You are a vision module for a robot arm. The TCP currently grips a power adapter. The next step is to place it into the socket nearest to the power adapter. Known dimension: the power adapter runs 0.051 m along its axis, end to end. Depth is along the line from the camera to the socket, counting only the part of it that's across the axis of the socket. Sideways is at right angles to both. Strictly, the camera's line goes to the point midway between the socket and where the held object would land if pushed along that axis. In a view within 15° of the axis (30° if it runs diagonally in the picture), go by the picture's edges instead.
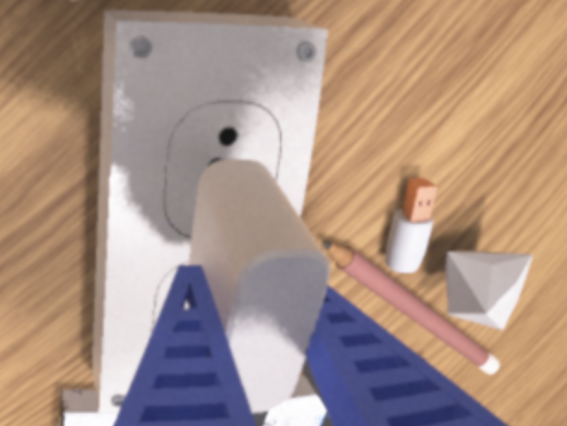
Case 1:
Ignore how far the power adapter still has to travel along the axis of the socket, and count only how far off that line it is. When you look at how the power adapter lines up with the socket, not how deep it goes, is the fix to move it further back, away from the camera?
No
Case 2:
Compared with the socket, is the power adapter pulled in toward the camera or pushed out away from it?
Pushed out
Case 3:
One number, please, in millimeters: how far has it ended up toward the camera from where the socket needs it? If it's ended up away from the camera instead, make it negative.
-3 mm
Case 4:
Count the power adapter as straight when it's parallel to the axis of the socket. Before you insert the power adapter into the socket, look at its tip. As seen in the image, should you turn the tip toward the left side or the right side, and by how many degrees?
The left side, 6 degrees
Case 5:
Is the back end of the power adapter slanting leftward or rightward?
It slants leftward.
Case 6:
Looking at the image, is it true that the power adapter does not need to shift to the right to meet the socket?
No
